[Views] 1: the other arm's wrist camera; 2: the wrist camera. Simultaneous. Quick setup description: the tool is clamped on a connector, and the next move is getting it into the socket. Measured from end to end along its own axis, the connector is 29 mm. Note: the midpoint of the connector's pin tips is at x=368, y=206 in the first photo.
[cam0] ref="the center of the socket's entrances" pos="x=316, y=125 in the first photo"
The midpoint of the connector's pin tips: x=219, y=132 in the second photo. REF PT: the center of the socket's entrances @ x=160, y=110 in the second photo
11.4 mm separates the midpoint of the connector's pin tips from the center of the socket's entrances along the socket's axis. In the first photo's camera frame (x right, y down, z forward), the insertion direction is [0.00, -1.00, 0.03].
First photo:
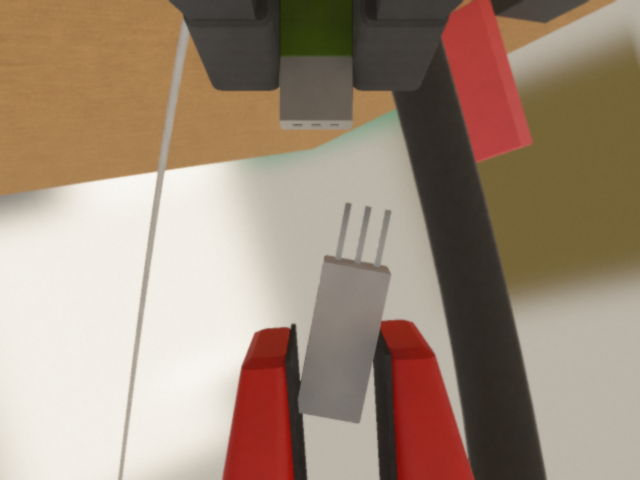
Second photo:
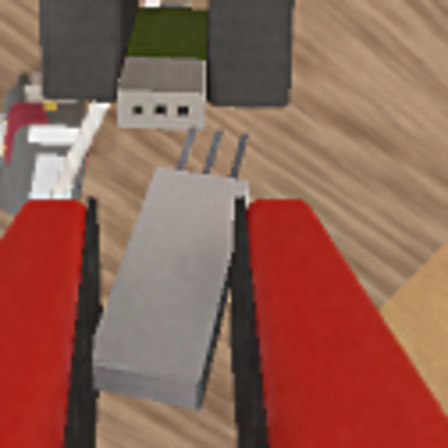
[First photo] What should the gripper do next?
Swing the connector's rear end 11 deg right and 11 deg toward the camera, pivoting on its tip. Move the connector 6.8 mm left and 3.8 mm away from the camera. Then push it straight in.
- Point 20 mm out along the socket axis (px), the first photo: x=316, y=273
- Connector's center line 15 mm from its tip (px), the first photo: x=346, y=318
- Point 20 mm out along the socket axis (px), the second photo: x=144, y=217
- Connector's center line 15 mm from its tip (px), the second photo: x=184, y=248
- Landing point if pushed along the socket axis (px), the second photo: x=221, y=79
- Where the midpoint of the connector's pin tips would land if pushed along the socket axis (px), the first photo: x=368, y=116
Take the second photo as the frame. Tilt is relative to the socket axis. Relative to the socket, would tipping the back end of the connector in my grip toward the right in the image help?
Yes
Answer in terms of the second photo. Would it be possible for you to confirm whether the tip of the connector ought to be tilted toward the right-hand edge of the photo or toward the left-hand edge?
It ought to be tilted toward the left-hand edge.
